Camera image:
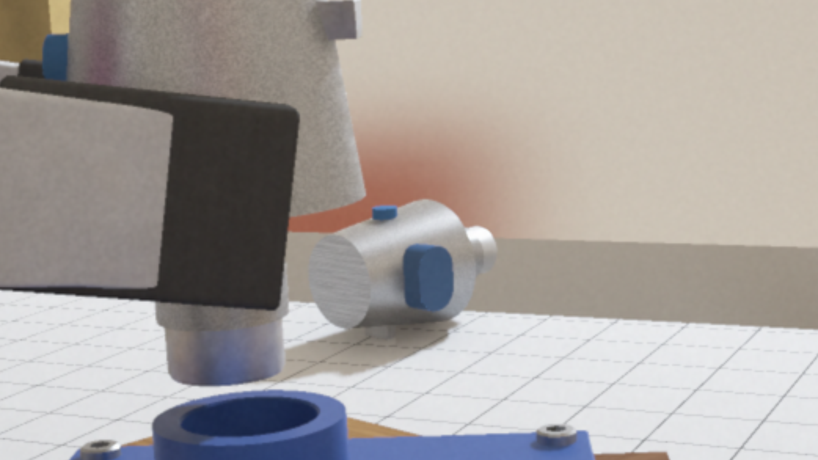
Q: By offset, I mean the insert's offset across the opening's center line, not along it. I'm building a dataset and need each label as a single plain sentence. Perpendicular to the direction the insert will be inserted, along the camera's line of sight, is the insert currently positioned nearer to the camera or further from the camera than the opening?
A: It is positioned further from the camera.

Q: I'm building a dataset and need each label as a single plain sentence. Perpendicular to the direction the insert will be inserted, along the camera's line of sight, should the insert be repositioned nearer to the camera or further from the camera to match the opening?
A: It should be repositioned nearer to the camera.

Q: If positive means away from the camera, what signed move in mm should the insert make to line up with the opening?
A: -6.6 mm

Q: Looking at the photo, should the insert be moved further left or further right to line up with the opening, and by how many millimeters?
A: Further right, 2.7 mm

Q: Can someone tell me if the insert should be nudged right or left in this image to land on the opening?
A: It should be nudged right.

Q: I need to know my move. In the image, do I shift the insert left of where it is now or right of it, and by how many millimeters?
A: Right of it, 2.7 mm
